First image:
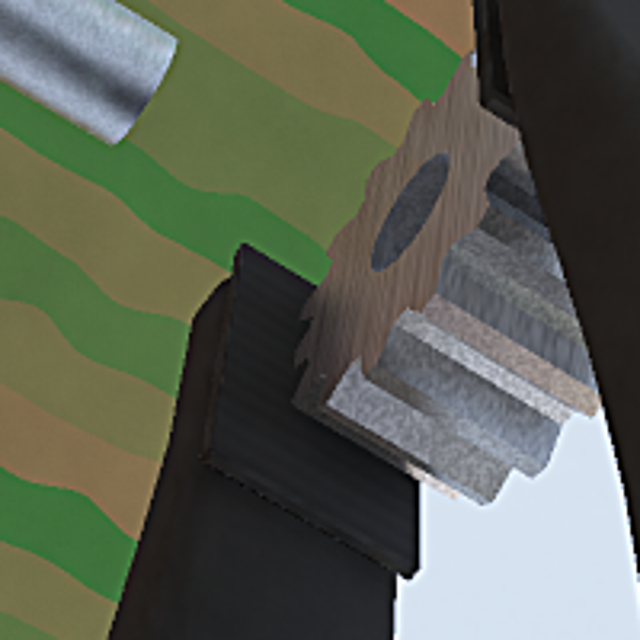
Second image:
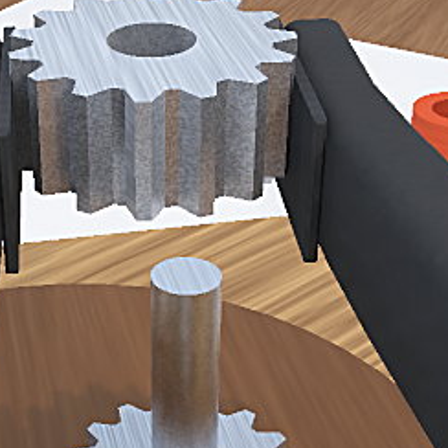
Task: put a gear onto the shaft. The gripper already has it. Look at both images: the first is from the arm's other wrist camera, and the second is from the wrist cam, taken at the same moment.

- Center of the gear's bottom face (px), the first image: (409, 211)
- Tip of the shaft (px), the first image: (142, 91)
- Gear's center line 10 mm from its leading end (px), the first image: (528, 285)
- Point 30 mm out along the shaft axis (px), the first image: (497, 304)
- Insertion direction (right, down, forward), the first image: [-0.82, -0.52, -0.25]
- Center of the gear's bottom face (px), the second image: (151, 149)
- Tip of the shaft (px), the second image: (186, 275)
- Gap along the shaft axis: 19.1 mm
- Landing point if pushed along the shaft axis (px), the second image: (152, 294)
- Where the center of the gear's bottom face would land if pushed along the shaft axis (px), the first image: (172, 67)
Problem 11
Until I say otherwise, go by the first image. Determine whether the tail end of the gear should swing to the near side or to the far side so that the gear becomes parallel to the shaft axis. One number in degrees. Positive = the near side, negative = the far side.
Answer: -2
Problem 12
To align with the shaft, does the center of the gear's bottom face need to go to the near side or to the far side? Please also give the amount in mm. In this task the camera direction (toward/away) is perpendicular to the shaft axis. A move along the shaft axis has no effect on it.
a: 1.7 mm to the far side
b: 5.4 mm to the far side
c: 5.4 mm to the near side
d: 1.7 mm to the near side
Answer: b
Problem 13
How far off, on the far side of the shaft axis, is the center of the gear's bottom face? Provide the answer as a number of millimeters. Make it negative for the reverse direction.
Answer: -5.4
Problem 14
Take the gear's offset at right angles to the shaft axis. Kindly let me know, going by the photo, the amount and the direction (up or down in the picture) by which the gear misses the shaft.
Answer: Up, 2.4 mm
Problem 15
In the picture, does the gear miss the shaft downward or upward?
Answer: It misses upward in the picture.
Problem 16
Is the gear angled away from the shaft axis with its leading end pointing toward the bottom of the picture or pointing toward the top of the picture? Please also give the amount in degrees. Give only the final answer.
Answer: Up, 1 degree
